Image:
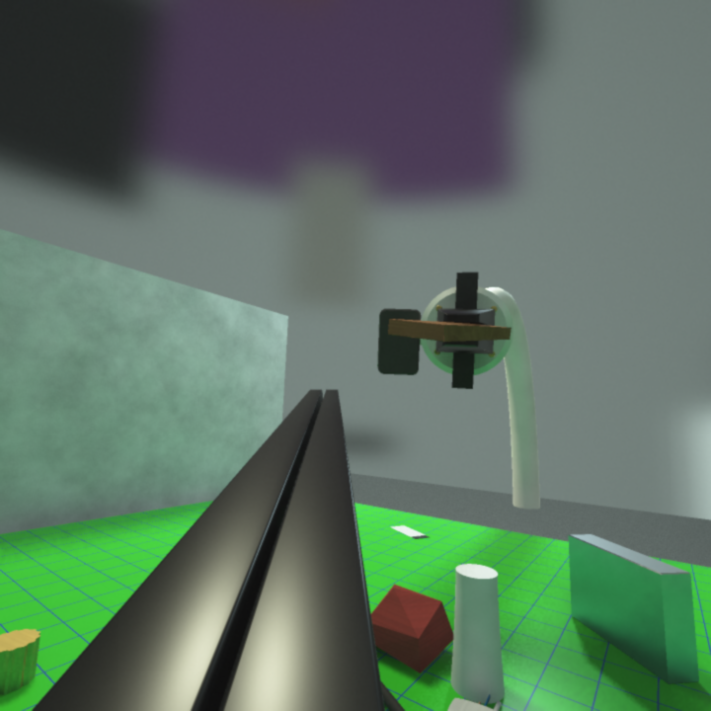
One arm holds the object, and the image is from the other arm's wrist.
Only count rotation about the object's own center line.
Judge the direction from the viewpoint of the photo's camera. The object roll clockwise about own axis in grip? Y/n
Yes
